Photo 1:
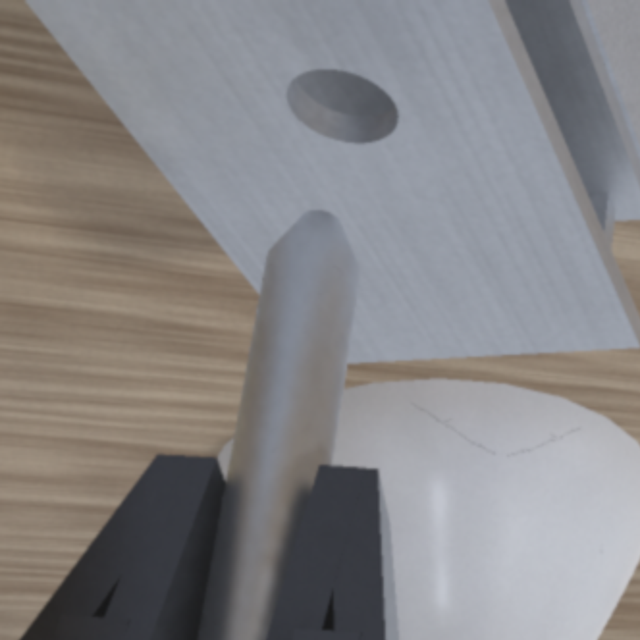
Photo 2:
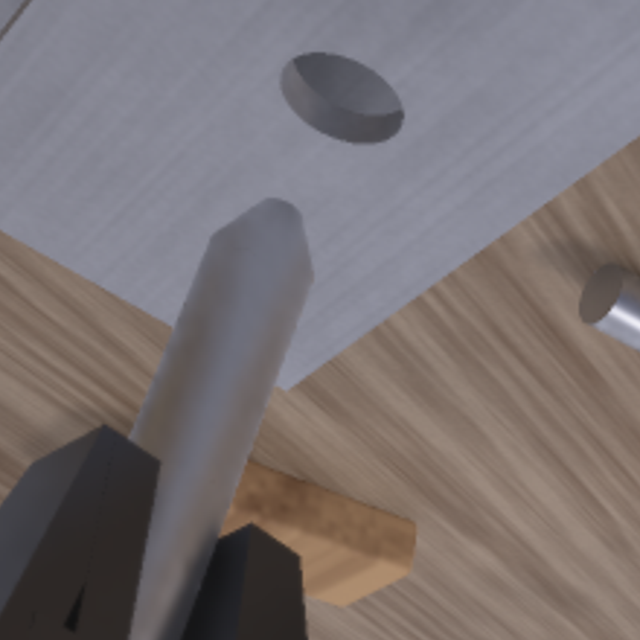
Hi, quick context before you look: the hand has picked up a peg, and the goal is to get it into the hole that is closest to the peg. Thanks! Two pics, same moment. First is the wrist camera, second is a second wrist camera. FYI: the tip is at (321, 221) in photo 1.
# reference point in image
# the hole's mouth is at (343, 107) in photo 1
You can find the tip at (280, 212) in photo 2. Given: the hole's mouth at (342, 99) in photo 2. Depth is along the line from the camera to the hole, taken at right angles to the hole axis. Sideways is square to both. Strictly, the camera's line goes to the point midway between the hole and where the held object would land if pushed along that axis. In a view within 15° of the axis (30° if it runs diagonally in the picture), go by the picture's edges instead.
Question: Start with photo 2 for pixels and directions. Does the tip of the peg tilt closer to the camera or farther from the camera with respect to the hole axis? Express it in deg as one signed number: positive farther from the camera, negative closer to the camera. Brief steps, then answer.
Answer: If it were straight, the peg would be seen about 54° from end-on
It's seen about 56° from end-on
Its back end leans 56 - 54 = 2° farther from the camera, so its tip points closer to the camera
So: -2

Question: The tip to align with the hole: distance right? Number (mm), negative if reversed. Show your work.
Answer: Tip at (280, 212), hole at (342, 99)
Gap along the axis ≈ 10.6 mm
Pushed straight in, it lands at (324, 102)
Its miss has a component of 16.1 px left
Scale that way ≈ 14.61 px/mm
Offset = 16.1 / 14.61 = 1.1 mm
So: 1.1

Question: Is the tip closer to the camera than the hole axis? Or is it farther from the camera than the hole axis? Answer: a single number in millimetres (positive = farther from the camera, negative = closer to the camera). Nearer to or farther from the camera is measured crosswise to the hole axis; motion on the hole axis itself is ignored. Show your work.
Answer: Photo 2: tip at (280, 212), hole at (342, 99)
Photo 1: tip at (321, 221), hole at (343, 107)
Let g be the gap along the axis, d the offset away from photo 2's camera, and s the offset to the right in photo 2
s ≈ -1.1 mm
In photo 2 it looks 8.9 mm out along the axis: 0.77 g + 0.63 d = 8.9
In photo 1 it looks 0.0 mm across the axis (right is positive): 0.72 d + 0.69 s = 0.0
Solving: g = 10.7 mm, d = 1.1 mm
So: 1.1
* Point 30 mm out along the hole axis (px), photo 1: (283, 418)
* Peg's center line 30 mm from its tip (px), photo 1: (266, 556)
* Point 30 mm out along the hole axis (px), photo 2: (212, 437)
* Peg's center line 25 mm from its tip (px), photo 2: (162, 515)
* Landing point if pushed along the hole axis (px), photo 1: (341, 119)
